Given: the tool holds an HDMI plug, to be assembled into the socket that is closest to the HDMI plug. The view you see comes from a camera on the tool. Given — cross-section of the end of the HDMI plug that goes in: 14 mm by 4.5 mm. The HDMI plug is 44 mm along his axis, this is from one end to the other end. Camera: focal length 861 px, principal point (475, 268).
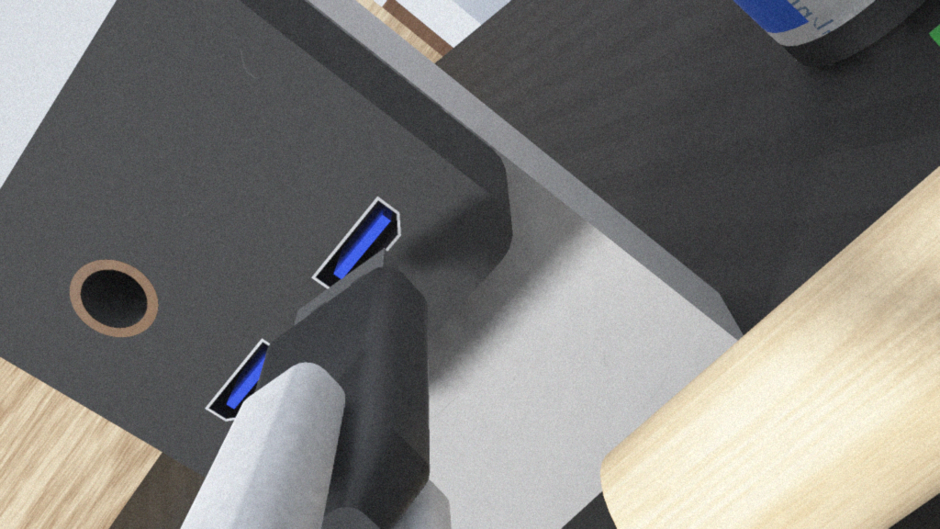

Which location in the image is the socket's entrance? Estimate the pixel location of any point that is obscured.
(361, 250)

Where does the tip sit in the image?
(352, 291)

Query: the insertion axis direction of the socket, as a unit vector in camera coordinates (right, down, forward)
[0.00, -0.42, 0.91]

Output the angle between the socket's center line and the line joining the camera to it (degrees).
24.9°

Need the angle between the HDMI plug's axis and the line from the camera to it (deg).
29.1°

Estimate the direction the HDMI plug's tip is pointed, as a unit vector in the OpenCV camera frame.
[-0.06, -0.46, 0.89]

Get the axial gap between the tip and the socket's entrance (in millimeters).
9.7 mm

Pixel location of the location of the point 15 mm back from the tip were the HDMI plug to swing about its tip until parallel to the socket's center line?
(335, 352)

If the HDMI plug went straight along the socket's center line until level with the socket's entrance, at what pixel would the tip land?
(361, 259)

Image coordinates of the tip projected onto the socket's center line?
(352, 281)

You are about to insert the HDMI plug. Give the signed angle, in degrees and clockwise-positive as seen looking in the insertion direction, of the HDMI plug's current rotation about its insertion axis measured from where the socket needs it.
+14.1°

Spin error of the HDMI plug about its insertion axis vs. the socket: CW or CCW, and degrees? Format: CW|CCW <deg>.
CW 14.1

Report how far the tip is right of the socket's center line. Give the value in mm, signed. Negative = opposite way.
0.4

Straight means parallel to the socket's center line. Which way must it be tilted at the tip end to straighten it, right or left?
right

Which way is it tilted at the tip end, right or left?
left

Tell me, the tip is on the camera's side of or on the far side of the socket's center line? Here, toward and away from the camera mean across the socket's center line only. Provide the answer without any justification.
far side

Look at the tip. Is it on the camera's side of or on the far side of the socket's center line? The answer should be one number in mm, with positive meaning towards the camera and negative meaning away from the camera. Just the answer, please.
-1.3

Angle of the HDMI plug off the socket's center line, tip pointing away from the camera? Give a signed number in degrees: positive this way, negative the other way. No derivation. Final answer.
-1.3

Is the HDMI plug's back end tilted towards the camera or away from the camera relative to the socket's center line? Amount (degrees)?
away, 1.3°
